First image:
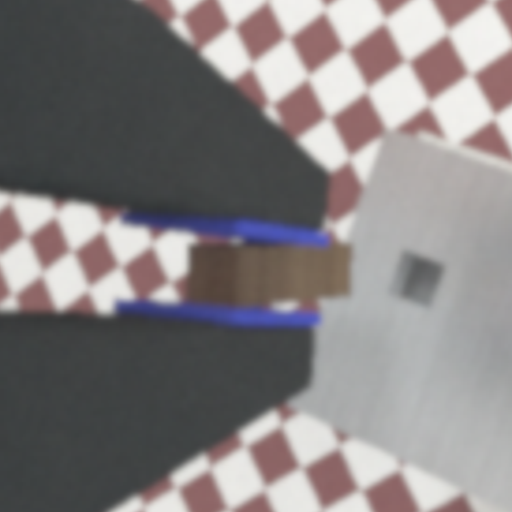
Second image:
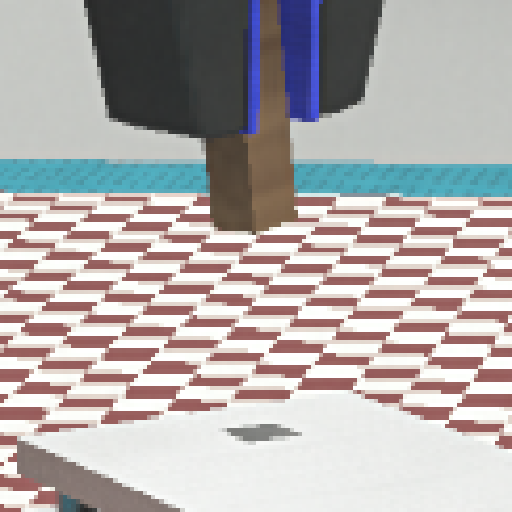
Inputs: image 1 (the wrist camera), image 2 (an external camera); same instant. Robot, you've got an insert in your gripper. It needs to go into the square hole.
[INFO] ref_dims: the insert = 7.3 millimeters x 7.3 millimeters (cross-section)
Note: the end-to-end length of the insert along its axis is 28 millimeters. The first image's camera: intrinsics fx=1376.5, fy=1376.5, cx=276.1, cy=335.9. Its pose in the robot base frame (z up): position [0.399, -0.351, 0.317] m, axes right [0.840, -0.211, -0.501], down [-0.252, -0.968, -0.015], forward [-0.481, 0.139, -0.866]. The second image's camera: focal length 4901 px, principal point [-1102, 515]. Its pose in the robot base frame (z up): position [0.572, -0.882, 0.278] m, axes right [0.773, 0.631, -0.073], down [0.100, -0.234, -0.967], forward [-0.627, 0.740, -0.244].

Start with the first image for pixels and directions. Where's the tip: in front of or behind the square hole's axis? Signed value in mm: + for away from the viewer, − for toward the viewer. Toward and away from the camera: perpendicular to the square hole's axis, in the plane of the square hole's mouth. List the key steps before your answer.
The first image: tip at [328, 267], square hole at [415, 280]
The second image: tip at [254, 224], square hole at [260, 432]
Let g be the gap along the axis, d the offset away from the first image's camera, and s the offset downward in the first image
s ≈ -0.3 mm
In the first image it looks 12.0 mm out along the axis: 0.41 g + 0.91 d = 12.0
In the second image it looks 25.9 mm out along the axis: 0.97 g + 0.17 d - 0.16 s = 25.9
Solving: g = 26.4 mm, d = 1.3 mm
Answer: 1.3
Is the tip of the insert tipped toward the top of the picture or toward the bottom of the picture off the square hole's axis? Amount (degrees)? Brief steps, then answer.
Tip at [328, 267]
20 mm back along its center line: [248, 273]
If it were straight, that would be at [252, 258]
The difference has a component of 15.4 px toward the bottom of the picture
At about 8.07 px/mm, that's 15.4 / 8.07 = 1.9 mm
Its tail end leans asin(1.9 / 20) = 5° that way, so its tip points toward the top of the picture
Answer: up, 5°
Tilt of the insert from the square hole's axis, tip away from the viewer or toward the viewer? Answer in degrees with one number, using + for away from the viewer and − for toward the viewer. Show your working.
If it were straight, the insert would be seen about 28° from end-on
It's seen about 30° from end-on
Its tail end leans 30 - 28 = 2° away from the viewer, so its tip points toward the viewer
Answer: -2
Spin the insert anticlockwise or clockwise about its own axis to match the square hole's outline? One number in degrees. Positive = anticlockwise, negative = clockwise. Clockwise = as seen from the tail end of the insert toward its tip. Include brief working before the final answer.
Across its tip, its midline runs from [327, 294] to [329, 240]
Matched to the square hole, that would run from [320, 292] to [335, 242]
So it's rolled about 16° anticlockwise
Answer: -16
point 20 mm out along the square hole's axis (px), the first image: [356, 273]
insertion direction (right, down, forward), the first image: [0.50, 0.02, 0.87]
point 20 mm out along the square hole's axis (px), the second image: [260, 276]
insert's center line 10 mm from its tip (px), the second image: [247, 146]
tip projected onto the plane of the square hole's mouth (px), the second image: [255, 430]
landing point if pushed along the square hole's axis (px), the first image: [409, 277]
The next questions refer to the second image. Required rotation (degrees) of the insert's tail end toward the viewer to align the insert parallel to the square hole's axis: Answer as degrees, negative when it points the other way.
-3
